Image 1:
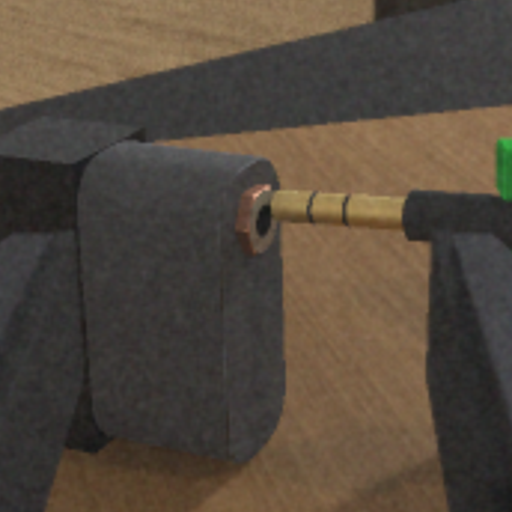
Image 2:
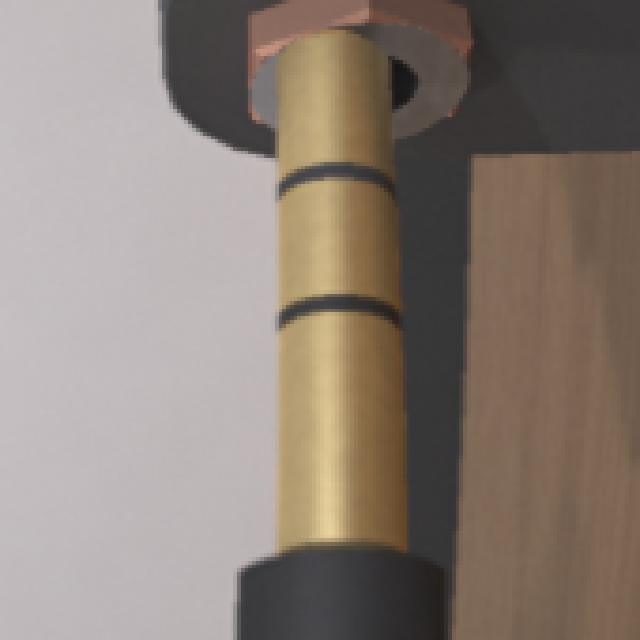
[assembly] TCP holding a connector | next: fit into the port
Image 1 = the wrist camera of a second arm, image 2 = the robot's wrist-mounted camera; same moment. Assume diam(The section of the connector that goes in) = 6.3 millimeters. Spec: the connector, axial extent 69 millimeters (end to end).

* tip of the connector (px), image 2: [331, 52]
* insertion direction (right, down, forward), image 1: [-0.91, -0.12, 0.41]
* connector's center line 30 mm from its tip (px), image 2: [341, 577]
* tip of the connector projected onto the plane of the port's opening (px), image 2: [331, 48]
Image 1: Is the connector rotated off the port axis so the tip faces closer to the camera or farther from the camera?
farther
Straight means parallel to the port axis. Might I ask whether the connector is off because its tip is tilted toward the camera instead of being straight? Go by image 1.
No
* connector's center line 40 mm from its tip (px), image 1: [461, 218]
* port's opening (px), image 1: [263, 220]
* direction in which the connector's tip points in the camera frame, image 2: [0.04, -0.89, 0.45]
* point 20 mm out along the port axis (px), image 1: [356, 233]
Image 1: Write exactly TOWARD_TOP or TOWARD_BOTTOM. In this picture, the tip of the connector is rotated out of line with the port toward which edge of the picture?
TOWARD_BOTTOM
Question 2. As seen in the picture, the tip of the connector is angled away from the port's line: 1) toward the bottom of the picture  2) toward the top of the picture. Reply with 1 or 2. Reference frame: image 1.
1
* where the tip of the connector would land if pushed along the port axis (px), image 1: [272, 205]
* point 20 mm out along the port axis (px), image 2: [394, 405]
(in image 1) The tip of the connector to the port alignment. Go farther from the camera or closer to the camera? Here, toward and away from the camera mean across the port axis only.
closer
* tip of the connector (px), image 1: [273, 205]
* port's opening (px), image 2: [360, 87]
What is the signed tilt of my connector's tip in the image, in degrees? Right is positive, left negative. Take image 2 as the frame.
4°
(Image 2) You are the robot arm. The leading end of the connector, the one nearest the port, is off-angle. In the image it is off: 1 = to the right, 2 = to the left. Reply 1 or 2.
1
